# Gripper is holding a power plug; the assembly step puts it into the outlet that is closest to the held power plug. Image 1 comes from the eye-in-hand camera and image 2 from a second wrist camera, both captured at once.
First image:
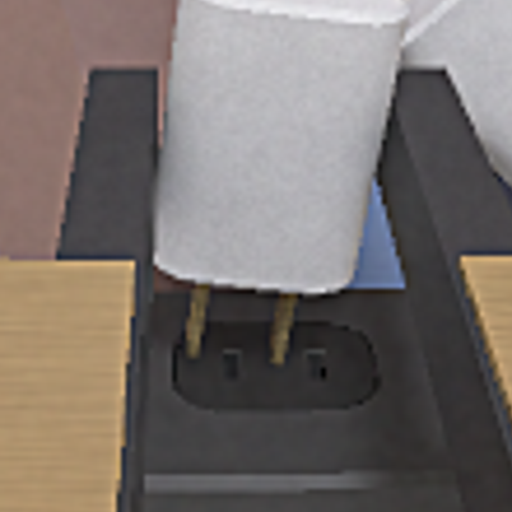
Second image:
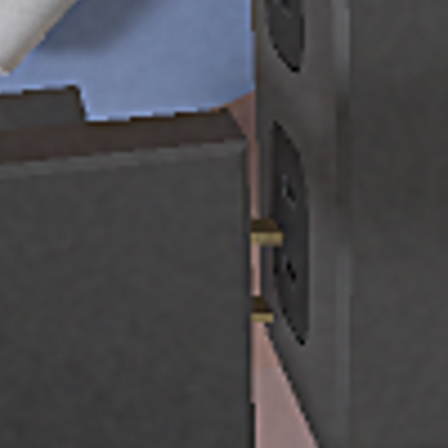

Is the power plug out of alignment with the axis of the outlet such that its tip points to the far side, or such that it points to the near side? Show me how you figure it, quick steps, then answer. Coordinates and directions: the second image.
If it were straight, the power plug would be seen about 79° from end-on
It's seen about 73° from end-on
Its rear end leans 79 - 73 = 6° to the near side, so its tip points to the far side
=> Far side
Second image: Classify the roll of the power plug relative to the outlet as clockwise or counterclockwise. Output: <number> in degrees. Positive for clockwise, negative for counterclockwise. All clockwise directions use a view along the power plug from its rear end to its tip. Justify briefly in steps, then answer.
Across its tip, its midline runs from [268, 313] to [279, 225]
Matched to the outlet, that would run from [268, 313] to [279, 225]
So it's rolled about 0°
=> 0
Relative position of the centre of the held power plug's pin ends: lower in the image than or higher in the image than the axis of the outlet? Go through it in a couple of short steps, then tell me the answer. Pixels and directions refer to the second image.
Tip at [274, 269], outlet at [289, 233]
Gap along the axis ≈ 2.1 mm
Pushed straight in, it lands at [287, 268]
Its miss has a component of 34.9 px toward the bottom of the picture
Scale that way ≈ 6.82 px/mm
Offset = 34.9 / 6.82 = 5.1 mm
=> Lower
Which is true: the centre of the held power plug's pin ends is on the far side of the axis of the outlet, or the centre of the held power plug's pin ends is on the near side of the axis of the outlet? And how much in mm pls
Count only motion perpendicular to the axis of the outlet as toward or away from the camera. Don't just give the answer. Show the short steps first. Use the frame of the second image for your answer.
The second image: tip at [274, 269], outlet at [289, 233]
The first image: tip at [234, 349], outlet at [274, 364]
Let g be the gap along the axis, d the offset away from the second image's camera, and s the offset downward in the second image
s ≈ 5.1 mm
In the second image it looks 2.8 mm out along the axis: 0.98 g + 0.2 d = 2.8
In the first image it looks -6.2 mm across the axis (right is positive): -0.48 d - 0.88 s = -6.2
Solving: g = 2.1 mm, d = 3.6 mm
=> 3.6 mm to the far side
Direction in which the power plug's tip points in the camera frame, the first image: [-0.13, 0.91, 0.40]
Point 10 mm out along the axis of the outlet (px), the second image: [221, 240]
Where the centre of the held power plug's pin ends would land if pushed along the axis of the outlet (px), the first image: [233, 361]
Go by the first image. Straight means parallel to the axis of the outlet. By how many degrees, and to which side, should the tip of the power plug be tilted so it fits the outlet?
8° to the right
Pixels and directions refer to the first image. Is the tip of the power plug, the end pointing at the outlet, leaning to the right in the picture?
No
